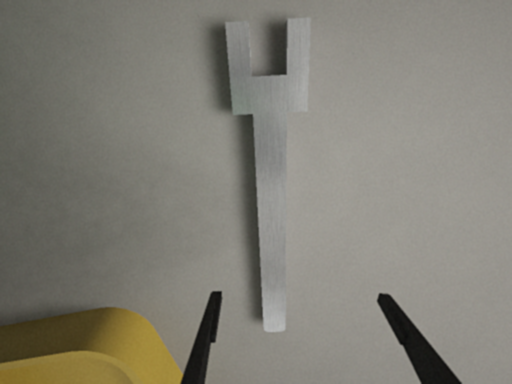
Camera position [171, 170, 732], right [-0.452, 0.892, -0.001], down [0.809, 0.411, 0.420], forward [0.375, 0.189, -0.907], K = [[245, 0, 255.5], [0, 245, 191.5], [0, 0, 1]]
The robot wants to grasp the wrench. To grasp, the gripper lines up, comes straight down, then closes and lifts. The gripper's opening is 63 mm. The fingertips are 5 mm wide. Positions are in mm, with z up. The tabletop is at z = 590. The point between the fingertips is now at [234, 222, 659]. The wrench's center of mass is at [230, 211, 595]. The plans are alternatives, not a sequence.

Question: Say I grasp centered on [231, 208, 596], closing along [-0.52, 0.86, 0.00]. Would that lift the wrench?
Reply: Yes

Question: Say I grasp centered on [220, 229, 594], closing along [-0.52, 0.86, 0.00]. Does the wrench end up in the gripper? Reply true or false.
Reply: true

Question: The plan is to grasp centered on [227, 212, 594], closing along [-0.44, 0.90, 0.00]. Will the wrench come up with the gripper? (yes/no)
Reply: yes

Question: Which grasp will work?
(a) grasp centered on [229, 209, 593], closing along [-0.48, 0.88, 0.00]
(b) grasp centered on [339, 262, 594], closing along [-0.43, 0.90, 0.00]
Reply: (a)

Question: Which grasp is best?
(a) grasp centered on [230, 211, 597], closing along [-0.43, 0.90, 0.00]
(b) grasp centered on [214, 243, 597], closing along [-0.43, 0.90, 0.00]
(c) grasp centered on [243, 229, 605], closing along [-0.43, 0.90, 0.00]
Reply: (a)

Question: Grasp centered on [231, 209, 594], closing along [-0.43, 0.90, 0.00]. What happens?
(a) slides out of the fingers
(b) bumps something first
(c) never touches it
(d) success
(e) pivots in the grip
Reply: d
